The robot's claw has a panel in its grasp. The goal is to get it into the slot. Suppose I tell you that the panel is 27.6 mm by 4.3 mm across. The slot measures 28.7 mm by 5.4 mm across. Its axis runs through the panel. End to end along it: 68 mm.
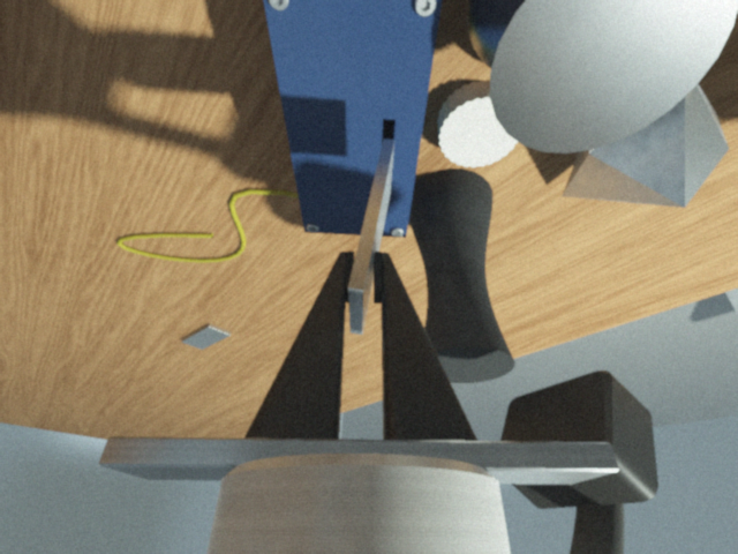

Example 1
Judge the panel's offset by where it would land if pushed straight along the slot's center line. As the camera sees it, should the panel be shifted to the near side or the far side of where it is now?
the far side
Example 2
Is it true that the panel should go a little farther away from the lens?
Yes
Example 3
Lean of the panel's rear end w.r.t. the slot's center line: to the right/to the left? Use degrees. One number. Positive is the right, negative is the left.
-6.8
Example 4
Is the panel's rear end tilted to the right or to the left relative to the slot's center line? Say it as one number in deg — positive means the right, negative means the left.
-6.8
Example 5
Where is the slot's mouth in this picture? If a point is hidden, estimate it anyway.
(387, 147)
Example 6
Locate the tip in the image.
(387, 168)
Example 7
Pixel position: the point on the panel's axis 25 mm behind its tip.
(377, 212)
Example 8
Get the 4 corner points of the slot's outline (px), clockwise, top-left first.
(383, 119), (395, 119), (391, 172), (380, 171)
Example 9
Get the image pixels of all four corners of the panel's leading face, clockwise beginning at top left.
(383, 138), (394, 139), (390, 194), (380, 192)
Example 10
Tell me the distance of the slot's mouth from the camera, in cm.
18.5 cm
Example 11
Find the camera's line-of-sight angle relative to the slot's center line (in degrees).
36.9
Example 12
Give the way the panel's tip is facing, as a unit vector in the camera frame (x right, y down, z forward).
[0.17, -0.80, 0.57]
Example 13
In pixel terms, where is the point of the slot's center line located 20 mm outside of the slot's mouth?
(386, 177)
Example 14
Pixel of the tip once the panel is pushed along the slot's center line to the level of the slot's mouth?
(388, 133)
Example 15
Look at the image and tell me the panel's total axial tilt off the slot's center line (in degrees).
6.8
